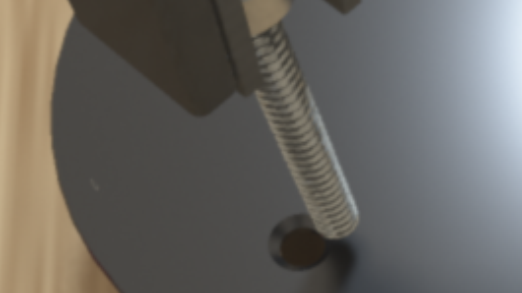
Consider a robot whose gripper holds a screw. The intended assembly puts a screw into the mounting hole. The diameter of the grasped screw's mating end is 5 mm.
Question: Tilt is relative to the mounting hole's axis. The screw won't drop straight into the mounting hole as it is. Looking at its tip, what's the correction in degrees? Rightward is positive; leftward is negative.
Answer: -4°

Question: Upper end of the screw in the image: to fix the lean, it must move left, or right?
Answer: right

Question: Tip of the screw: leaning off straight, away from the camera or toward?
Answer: Toward

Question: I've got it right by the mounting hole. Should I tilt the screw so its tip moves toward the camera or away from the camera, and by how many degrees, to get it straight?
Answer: Tip away from the camera, 8°

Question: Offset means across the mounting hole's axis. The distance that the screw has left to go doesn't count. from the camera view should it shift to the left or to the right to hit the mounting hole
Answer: to the left

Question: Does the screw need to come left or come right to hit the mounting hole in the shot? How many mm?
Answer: Left, 4.8 mm

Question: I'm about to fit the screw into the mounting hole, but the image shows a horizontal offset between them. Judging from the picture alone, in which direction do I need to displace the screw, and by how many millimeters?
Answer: Left, 4.8 mm.
